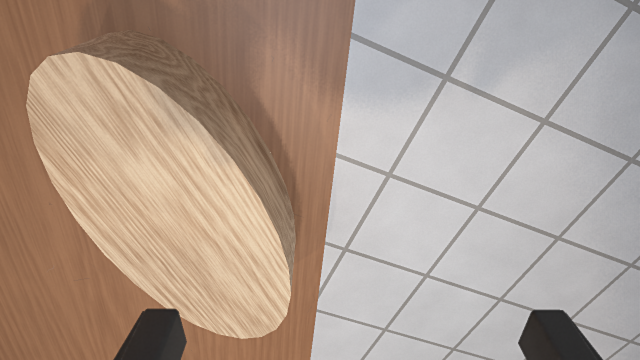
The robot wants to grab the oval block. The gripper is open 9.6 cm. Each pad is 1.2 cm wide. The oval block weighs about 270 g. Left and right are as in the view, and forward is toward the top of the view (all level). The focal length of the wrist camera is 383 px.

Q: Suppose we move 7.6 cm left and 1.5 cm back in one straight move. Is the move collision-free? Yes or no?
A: Yes

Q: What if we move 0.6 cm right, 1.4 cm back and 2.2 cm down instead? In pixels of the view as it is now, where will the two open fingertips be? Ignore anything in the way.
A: [226, 298] and [499, 299]

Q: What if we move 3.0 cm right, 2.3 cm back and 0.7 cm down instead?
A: [293, 353] and [583, 354]

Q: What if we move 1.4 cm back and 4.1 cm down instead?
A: [222, 261] and [465, 262]

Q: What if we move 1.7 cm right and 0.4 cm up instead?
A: [240, 338] and [592, 339]
